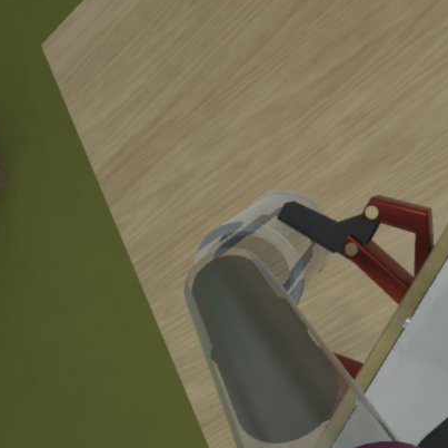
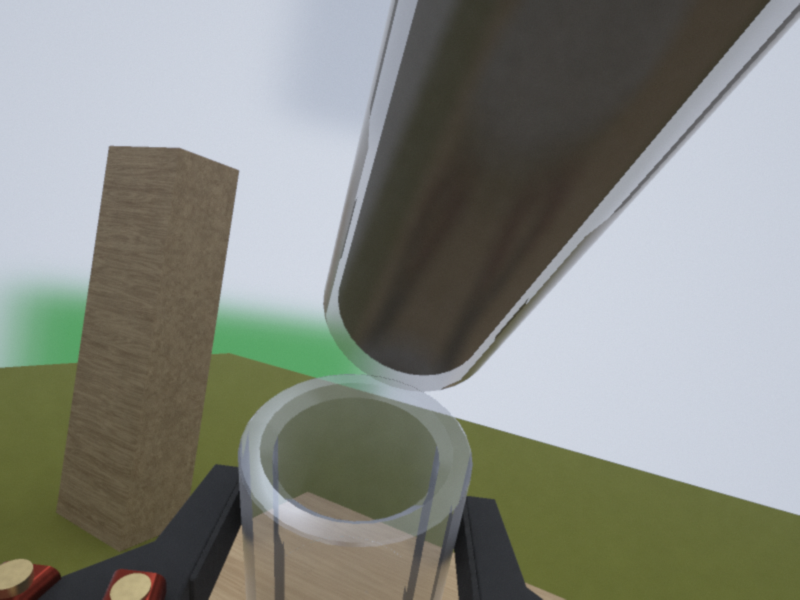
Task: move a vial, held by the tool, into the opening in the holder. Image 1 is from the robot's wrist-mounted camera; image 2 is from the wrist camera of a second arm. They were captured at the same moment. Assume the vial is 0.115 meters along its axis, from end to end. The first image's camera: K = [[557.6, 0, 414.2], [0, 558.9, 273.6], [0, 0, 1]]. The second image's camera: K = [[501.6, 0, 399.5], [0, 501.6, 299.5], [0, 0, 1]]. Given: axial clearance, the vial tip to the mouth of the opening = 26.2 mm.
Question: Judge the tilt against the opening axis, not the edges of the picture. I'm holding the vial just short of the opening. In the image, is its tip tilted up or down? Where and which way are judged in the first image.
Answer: Up
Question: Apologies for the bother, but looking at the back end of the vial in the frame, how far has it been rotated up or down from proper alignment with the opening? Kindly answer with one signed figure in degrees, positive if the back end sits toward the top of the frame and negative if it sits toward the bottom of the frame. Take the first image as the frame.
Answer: -4°
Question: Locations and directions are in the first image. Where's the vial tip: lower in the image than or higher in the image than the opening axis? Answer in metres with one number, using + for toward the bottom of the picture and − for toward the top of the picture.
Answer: -0.0051
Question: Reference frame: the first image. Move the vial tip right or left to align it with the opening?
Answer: Left
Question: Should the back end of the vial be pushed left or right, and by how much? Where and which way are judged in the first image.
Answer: Left, 30°
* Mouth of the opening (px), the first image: x=248, y=276
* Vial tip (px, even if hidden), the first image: x=229, y=287
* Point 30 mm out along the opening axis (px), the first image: x=217, y=307
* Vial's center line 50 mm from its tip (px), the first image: x=272, y=367
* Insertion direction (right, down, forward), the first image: [0.03, -0.31, 0.95]
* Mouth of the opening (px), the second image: x=358, y=441
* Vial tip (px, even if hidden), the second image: x=410, y=311
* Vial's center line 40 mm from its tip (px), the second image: x=542, y=59
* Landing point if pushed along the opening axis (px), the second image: x=392, y=445
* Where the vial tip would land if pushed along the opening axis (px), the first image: x=255, y=262
